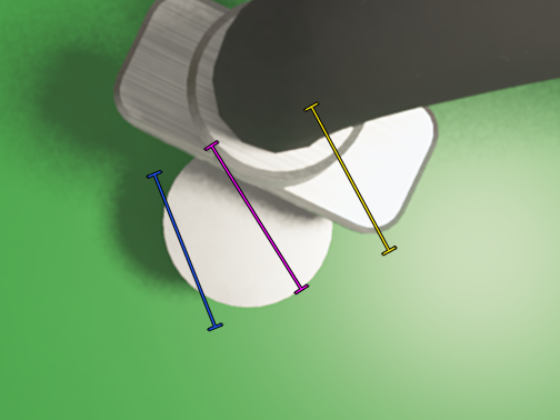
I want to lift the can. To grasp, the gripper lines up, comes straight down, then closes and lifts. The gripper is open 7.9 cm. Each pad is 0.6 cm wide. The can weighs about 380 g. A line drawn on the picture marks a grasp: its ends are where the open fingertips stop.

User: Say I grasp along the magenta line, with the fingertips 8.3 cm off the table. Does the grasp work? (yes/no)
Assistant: yes
